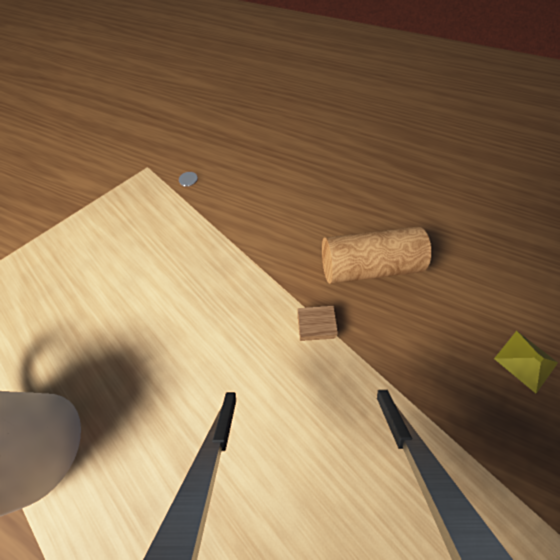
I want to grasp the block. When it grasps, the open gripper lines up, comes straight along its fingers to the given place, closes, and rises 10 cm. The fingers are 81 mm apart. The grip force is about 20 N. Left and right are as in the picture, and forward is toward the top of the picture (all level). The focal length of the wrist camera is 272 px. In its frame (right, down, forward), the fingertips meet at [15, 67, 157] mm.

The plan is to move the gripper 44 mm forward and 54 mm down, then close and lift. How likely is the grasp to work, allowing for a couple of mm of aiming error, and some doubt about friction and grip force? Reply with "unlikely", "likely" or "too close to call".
unlikely

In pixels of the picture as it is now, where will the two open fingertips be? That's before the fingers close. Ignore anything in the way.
[251, 340] and [349, 338]
